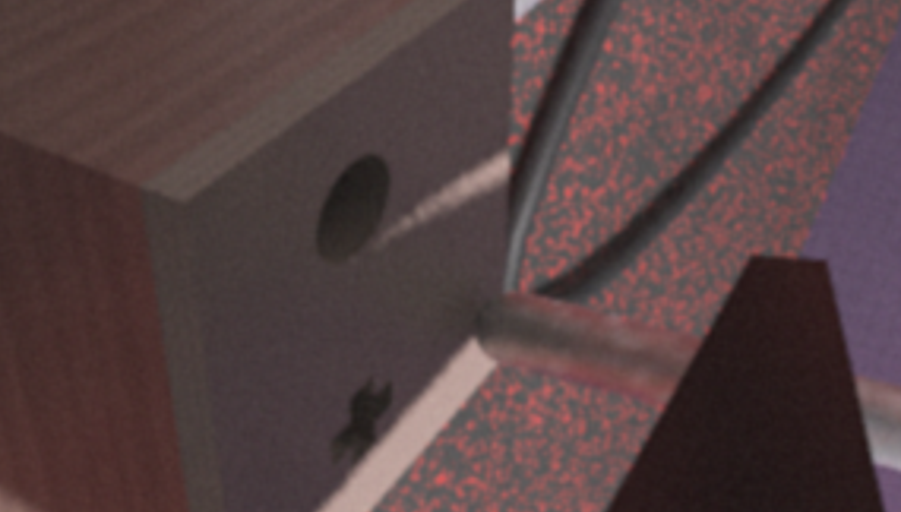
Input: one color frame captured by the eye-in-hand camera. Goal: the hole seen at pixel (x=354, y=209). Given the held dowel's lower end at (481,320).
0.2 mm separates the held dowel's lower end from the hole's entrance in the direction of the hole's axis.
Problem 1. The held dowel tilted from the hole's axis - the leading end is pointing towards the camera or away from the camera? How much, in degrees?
away, 6 degrees
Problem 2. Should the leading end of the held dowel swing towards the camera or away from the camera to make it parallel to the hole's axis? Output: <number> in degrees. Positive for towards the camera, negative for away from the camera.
6
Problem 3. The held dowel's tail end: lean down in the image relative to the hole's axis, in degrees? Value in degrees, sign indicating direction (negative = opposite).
-6
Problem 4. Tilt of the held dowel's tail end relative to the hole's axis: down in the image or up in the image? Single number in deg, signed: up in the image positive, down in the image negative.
6
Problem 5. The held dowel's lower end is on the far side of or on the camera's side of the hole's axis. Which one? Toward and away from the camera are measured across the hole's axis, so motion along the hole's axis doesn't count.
far side
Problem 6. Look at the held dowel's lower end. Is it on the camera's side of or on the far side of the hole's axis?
far side
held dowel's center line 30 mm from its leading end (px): (813,404)
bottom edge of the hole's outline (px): (328,264)
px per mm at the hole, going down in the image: 15.4
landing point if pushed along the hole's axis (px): (479,319)
